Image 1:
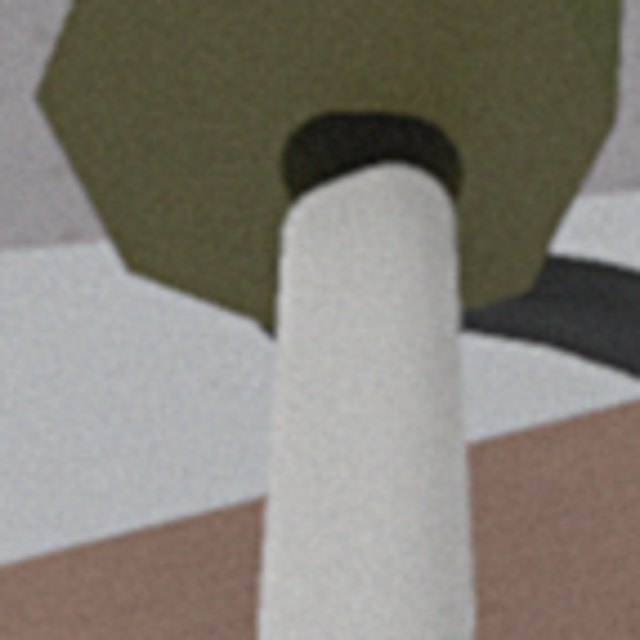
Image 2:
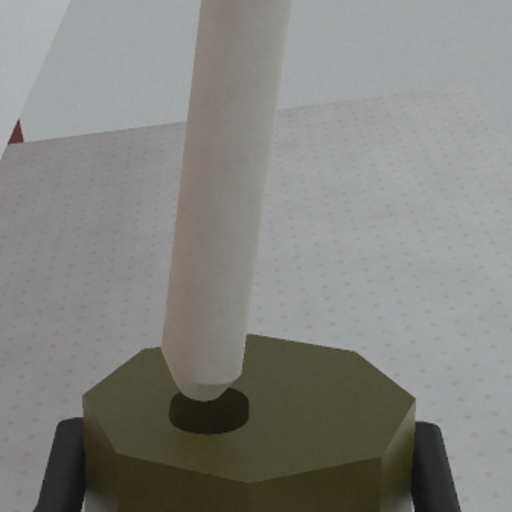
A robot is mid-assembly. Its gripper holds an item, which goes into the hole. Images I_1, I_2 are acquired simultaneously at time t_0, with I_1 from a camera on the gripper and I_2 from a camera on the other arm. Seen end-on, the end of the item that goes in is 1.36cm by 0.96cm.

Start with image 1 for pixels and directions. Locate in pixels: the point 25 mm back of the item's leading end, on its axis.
(367, 354)

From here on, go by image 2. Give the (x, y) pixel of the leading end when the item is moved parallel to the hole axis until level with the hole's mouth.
(197, 408)

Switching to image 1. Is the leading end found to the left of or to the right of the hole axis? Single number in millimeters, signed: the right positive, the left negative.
0.3

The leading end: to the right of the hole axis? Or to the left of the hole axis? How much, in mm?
0.3 mm right

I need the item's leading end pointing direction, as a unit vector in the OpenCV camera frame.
[0.01, -0.41, 0.91]

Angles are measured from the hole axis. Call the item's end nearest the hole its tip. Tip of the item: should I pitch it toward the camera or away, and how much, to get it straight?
Toward, 7°

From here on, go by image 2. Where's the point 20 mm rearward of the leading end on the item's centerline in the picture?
(214, 248)

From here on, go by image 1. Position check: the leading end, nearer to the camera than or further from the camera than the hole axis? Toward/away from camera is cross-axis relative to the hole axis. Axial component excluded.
further

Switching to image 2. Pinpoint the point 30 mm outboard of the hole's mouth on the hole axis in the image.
(209, 195)

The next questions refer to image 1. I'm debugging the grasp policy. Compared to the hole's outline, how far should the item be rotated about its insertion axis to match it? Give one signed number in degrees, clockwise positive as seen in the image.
23°

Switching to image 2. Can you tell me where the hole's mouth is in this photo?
(209, 408)

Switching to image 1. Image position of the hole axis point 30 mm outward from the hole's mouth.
(332, 381)

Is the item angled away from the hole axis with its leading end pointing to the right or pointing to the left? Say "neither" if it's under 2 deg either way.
left

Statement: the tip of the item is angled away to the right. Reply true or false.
false

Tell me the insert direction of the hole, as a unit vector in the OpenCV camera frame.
[0.10, -0.51, 0.85]

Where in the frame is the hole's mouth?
(371, 169)

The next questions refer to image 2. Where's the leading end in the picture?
(197, 384)

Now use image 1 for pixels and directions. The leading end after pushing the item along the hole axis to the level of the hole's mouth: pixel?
(372, 186)

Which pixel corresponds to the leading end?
(368, 209)

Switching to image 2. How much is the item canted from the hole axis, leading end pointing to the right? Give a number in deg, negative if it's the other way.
-6

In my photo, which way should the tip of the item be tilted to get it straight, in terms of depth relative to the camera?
Toward the camera
